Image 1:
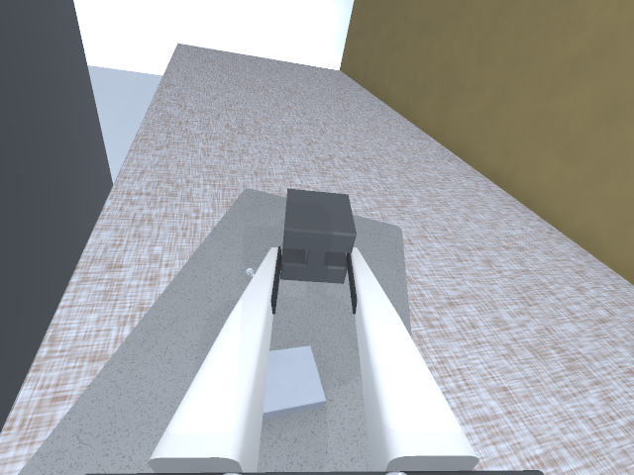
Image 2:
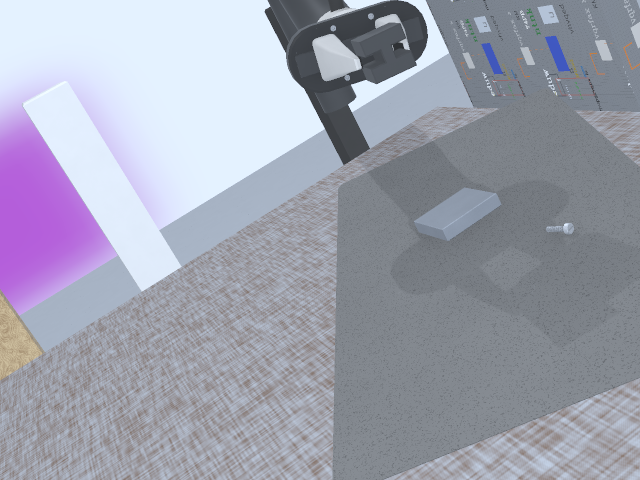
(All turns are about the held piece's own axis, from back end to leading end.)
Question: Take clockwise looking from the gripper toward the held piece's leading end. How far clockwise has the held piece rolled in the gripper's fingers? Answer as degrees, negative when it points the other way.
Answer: 7
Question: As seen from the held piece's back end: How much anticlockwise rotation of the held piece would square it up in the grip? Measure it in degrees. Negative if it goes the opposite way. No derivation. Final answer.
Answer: 7
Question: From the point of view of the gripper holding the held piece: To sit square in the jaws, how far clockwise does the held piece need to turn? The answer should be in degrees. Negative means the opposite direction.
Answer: -7
